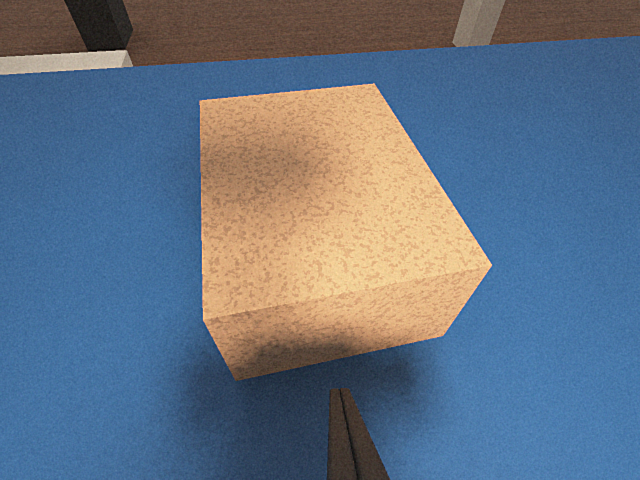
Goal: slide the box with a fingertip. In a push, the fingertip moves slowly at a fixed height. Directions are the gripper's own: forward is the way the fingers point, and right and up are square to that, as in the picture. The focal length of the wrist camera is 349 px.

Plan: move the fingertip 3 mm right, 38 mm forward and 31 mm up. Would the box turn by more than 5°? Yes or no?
No

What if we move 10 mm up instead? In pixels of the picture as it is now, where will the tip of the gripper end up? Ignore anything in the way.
[339, 364]

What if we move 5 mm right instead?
[355, 392]

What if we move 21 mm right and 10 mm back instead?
[409, 410]
